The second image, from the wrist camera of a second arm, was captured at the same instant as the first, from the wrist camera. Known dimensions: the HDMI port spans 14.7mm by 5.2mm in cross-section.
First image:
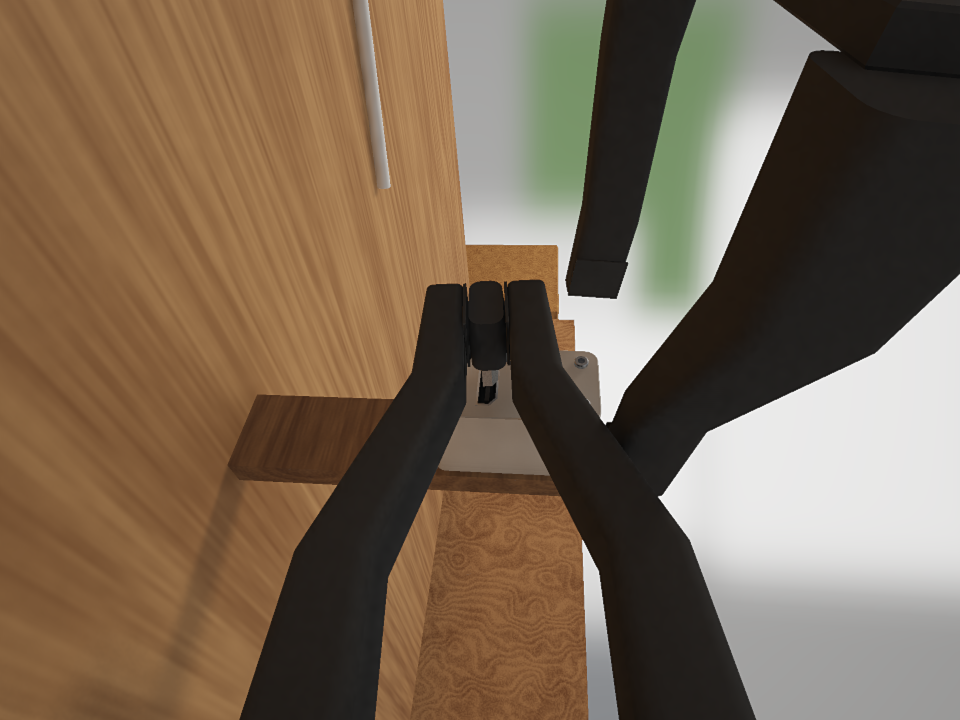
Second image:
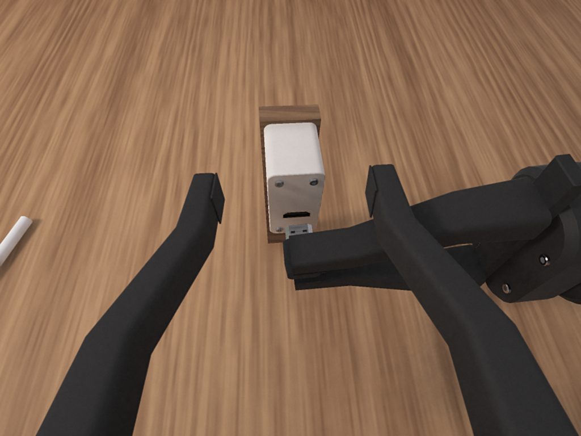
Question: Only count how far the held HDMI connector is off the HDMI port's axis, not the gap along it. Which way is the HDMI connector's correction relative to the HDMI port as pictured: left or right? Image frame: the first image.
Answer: Left
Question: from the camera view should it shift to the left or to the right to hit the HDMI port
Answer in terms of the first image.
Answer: to the left
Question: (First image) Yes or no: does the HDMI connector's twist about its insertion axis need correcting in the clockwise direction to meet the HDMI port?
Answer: Yes
